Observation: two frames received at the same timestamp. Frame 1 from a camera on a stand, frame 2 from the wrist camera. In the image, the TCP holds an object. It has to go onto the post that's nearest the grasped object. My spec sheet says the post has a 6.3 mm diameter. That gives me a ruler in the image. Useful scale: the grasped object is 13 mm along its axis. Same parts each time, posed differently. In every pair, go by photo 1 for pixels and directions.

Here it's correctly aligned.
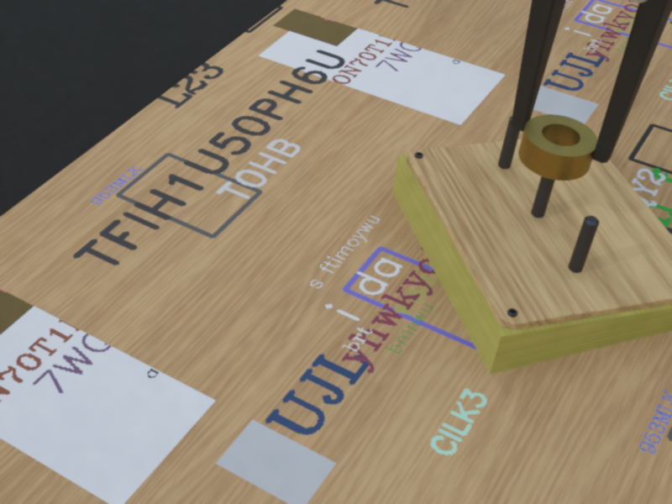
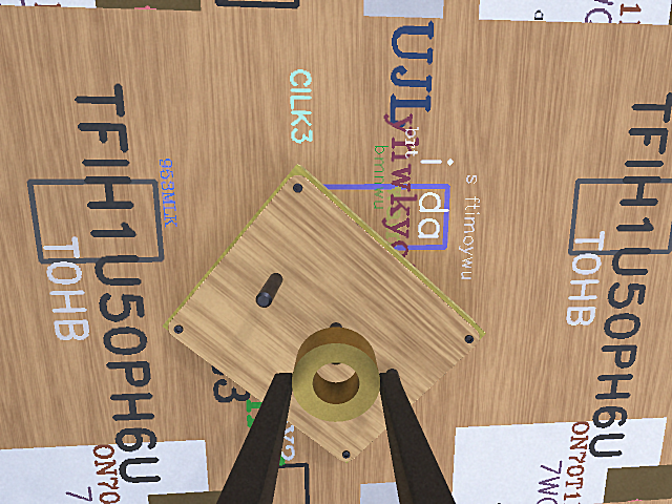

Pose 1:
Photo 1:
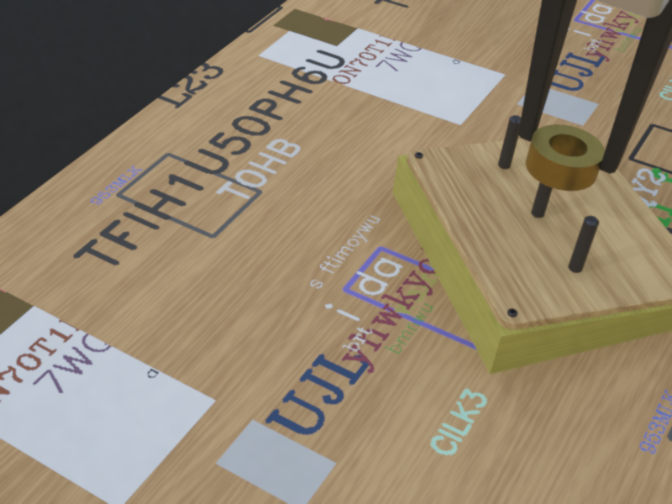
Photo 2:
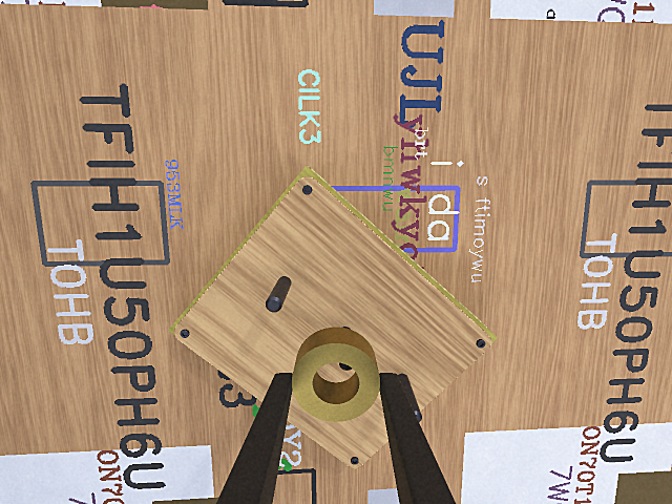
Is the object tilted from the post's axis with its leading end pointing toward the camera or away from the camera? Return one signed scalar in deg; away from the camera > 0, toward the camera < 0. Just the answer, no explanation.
0
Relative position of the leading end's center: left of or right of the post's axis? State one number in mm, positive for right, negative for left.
4.1
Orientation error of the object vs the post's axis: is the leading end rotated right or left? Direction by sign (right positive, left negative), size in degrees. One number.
0
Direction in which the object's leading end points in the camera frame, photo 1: [-0.09, 0.74, 0.66]
